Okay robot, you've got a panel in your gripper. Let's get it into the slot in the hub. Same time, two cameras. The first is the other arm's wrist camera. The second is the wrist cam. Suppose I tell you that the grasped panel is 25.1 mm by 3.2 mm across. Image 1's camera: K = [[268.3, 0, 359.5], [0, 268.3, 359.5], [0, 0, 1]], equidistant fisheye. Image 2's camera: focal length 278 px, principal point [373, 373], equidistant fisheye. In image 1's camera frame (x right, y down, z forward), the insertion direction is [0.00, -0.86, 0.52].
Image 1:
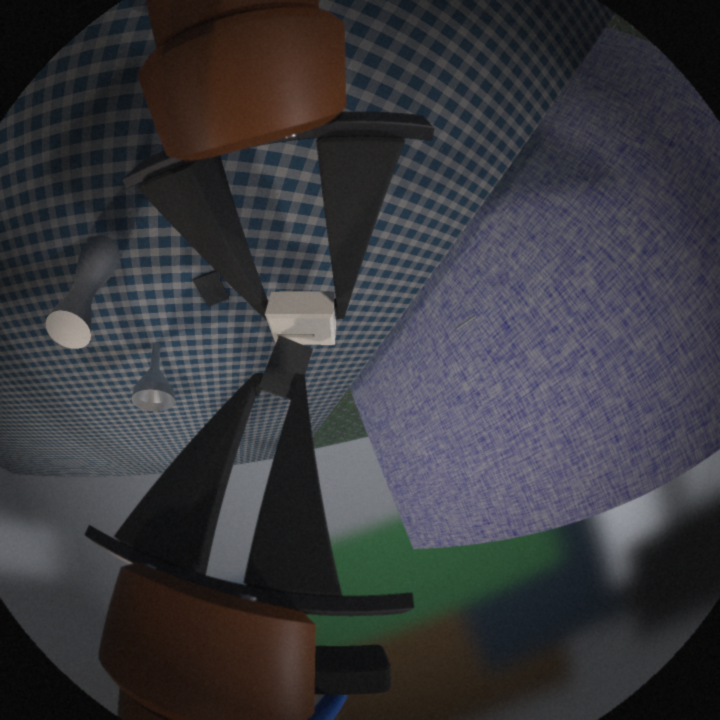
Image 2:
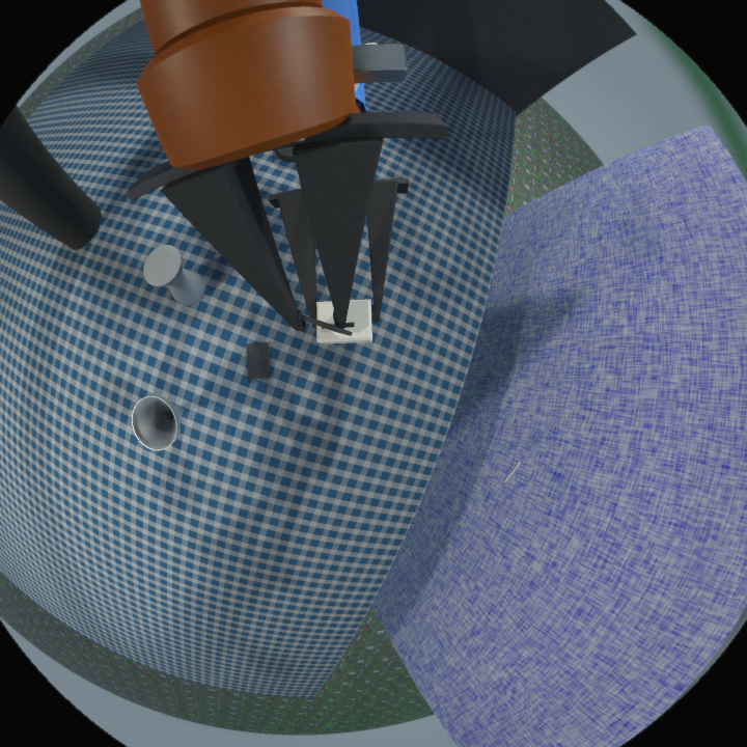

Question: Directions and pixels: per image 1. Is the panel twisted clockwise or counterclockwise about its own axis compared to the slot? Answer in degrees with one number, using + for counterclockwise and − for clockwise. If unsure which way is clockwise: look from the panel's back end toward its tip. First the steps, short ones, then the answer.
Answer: Across its tip, its midline runs from [278, 336] to [312, 349]
Matched to the slot, that would run from [278, 339] to [313, 345]
So it's rolled about 23° clockwise
Final answer: -23

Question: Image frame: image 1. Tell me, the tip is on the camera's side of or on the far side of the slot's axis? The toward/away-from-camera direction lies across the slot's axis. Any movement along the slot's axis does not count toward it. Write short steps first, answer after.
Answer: Tip at [295, 342], slot at [295, 335]
Gap along the axis ≈ 3.7 mm
Pushed straight in, it lands at [296, 338]
Its miss has a component of 2.6 px away from the camera
Scale that way ≈ 0.84 px/mm
Offset = 2.6 / 0.84 = 3.1 mm
Final answer: far side

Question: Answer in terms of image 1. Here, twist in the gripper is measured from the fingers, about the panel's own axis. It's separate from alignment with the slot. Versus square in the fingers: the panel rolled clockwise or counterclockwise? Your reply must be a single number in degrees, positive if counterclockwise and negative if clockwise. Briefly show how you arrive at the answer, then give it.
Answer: Across its tip, its midline runs from [278, 336] to [312, 349]
Square in the fingers, that would run from [278, 339] to [313, 346]
So it's rolled about 23° clockwise
Final answer: -23

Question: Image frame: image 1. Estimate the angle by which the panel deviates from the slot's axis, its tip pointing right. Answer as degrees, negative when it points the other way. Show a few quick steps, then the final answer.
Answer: Tip at [295, 342]
30 mm back along its center line: [281, 381]
If it were straight, that would be at [290, 382]
The difference has a component of 8.4 px left
At about 1.58 px/mm, that's 8.4 / 1.58 = 5.3 mm
Its back end leans asin(5.3 / 30) = 10° that way, so its tip points right
Final answer: +10

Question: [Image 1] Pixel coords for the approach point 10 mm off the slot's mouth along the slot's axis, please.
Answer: [293, 347]

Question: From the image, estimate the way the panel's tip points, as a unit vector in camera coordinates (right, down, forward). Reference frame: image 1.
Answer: [0.18, -0.84, 0.50]

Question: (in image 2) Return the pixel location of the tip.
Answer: [337, 328]

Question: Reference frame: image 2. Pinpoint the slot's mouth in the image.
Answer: [337, 325]

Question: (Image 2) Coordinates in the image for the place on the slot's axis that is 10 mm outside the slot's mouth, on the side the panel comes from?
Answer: [335, 323]

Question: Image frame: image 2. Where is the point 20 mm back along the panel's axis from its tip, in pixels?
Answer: [327, 326]

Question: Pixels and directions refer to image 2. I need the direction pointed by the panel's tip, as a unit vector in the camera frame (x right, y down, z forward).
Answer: [0.21, -0.05, 0.98]

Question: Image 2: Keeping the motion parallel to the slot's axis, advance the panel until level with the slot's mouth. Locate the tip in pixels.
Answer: [338, 329]
